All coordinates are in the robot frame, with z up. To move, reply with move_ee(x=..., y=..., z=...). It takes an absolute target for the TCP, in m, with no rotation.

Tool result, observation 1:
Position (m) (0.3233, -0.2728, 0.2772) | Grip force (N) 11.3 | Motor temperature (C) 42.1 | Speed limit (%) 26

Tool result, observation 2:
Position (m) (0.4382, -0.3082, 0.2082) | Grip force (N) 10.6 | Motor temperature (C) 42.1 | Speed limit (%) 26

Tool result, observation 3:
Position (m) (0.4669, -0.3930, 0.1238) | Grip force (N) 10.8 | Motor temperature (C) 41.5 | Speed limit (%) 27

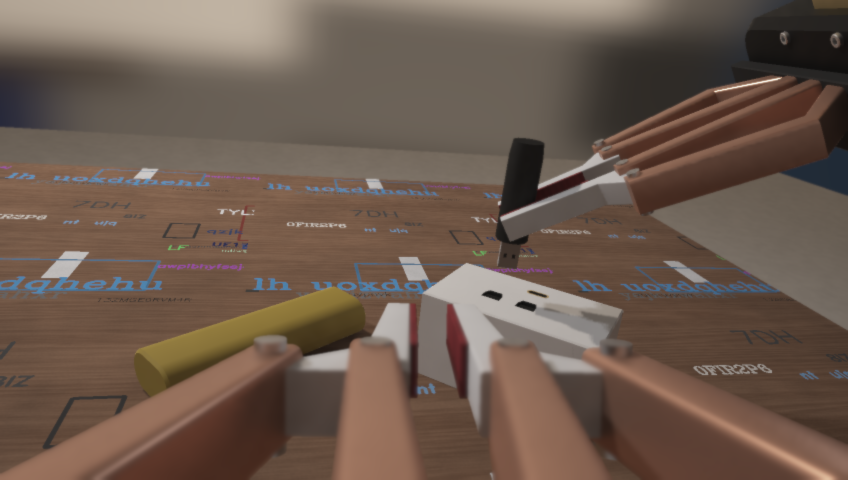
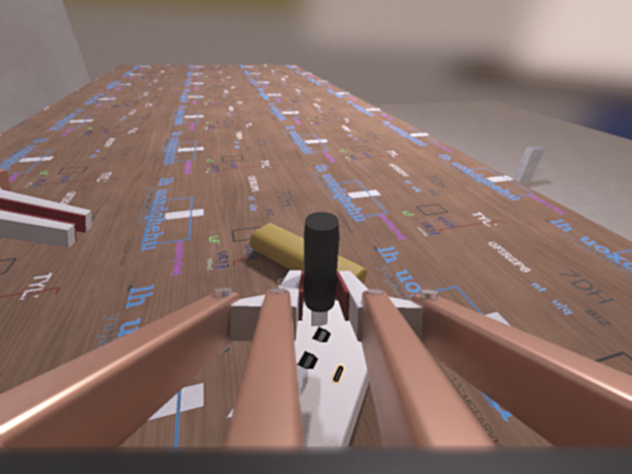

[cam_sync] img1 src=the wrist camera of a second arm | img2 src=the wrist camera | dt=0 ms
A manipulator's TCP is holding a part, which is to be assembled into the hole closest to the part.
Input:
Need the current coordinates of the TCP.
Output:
(0.4669, -0.3930, 0.1238)
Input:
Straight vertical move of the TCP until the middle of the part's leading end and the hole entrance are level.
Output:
move_ee(x=0.4669, y=-0.3930, z=0.1083)
